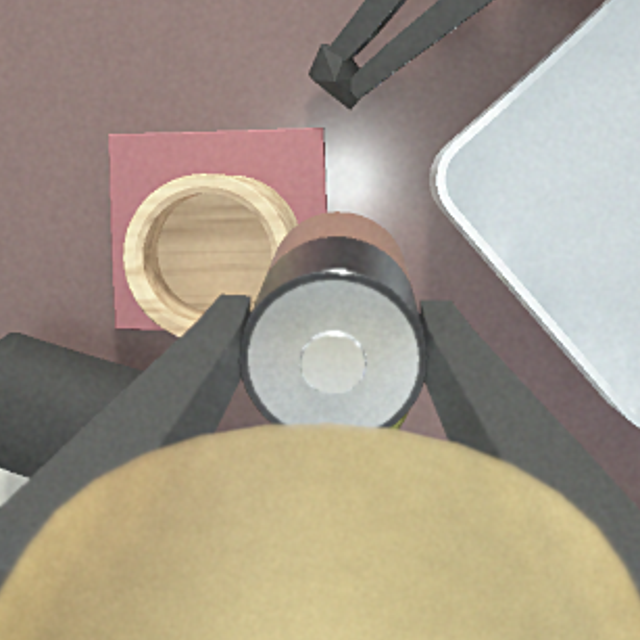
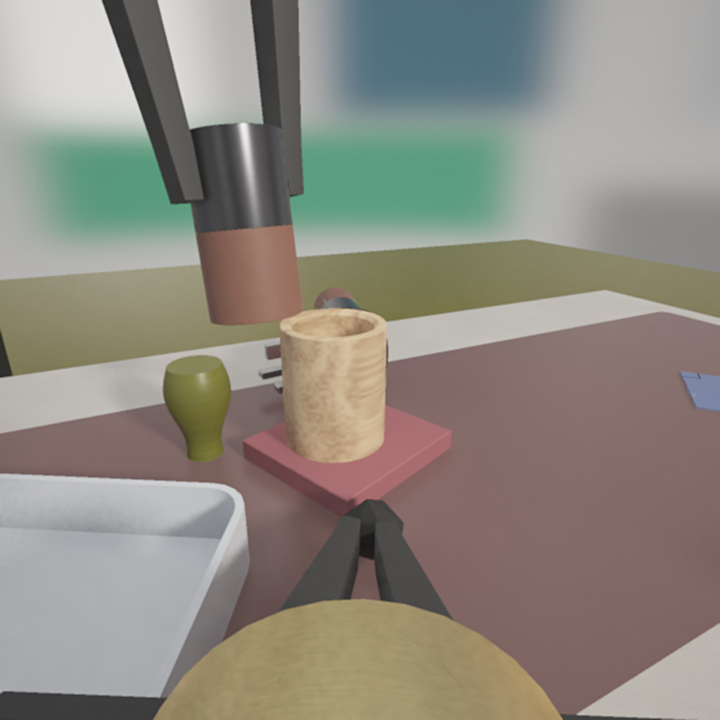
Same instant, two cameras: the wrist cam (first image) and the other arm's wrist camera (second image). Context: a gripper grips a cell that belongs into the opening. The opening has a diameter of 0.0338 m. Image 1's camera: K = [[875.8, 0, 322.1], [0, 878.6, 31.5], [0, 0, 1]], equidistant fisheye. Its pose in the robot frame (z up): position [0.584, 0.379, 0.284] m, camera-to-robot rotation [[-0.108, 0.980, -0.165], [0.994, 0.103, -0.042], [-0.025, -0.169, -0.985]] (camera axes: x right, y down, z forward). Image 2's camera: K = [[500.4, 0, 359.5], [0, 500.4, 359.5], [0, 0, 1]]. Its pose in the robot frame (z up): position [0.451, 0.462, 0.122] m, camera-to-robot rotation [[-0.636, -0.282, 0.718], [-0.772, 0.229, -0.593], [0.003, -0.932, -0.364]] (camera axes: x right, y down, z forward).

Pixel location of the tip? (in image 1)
(338, 278)
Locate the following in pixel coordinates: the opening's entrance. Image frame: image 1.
(205, 259)
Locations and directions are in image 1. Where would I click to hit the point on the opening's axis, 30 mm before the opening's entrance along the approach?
(184, 270)
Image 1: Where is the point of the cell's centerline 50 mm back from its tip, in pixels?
(334, 342)
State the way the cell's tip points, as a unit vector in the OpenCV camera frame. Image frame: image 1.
[0.03, 0.04, 1.00]
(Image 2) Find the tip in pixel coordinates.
(257, 316)
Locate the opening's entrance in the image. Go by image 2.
(333, 322)
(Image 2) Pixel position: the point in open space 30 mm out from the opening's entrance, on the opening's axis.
(331, 248)
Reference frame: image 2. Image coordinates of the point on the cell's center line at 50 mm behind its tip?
(236, 168)
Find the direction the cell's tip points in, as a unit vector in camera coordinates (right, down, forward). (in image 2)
[0.09, 0.96, 0.27]
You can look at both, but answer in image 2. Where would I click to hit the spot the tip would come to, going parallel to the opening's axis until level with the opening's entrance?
(259, 339)
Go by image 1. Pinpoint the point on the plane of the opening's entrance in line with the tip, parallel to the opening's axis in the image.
(338, 274)
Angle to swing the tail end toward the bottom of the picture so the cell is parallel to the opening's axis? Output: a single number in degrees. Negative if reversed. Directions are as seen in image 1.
-8
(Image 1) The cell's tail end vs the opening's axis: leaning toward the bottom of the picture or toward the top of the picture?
Down
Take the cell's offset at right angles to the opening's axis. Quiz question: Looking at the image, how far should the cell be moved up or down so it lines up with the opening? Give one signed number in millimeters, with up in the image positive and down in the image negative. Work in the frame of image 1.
+3 mm
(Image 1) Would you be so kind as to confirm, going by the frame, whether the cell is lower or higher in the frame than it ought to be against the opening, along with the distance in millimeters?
Lower, 3 mm
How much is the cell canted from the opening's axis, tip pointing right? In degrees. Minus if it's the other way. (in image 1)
1
